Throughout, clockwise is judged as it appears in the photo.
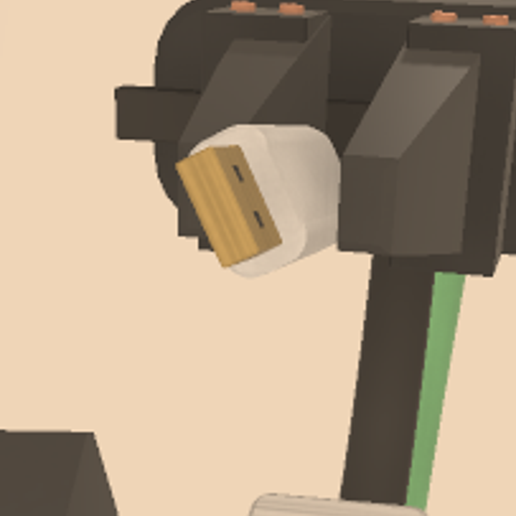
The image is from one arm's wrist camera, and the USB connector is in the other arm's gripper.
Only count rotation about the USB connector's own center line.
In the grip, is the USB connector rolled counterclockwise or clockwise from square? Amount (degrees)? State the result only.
Counterclockwise, 29.3 degrees
